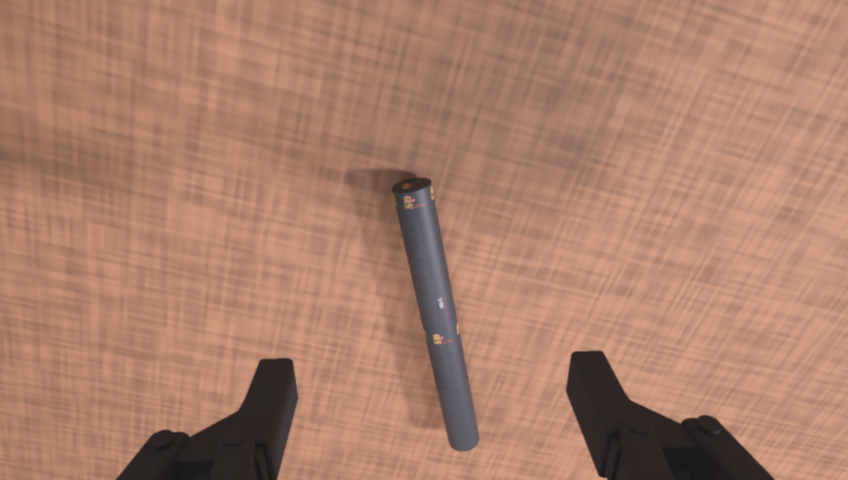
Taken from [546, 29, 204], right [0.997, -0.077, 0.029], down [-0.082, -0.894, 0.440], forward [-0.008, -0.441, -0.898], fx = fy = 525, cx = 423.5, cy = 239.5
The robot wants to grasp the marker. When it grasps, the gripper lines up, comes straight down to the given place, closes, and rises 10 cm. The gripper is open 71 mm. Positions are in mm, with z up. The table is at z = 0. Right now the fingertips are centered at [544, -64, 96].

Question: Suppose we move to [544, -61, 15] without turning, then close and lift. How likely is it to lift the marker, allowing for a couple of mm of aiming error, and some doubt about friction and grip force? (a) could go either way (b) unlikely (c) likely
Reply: b
